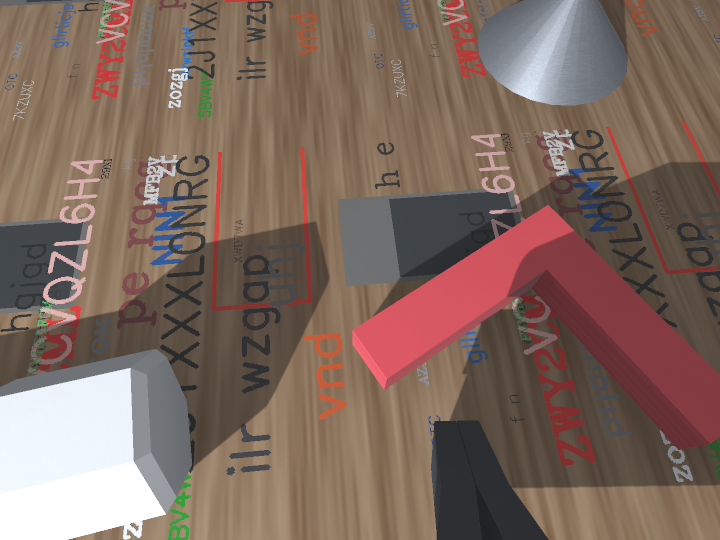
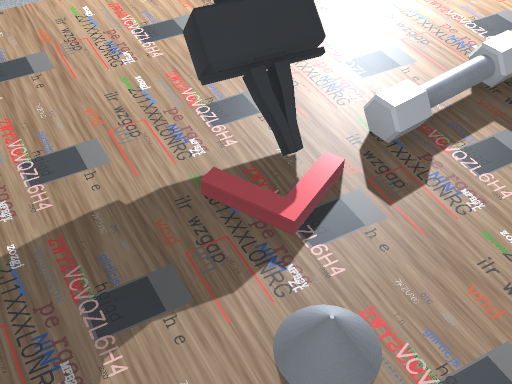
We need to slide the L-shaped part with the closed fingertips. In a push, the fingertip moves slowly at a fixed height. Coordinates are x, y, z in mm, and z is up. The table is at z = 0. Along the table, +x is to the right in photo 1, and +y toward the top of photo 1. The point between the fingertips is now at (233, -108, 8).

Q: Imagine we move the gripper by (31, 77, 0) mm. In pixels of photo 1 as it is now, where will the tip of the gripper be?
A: (519, 226)

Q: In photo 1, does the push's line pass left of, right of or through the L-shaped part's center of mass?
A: Left of it

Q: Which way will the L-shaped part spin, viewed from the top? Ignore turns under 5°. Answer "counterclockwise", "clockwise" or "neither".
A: clockwise
